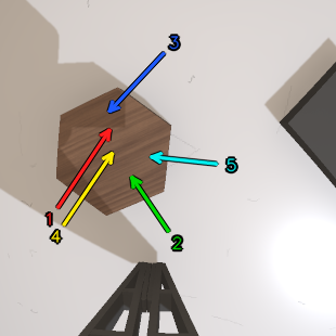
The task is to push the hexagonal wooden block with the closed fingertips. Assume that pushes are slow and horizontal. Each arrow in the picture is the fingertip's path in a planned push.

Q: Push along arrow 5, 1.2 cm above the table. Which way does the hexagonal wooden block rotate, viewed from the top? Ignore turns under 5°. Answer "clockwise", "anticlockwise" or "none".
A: none
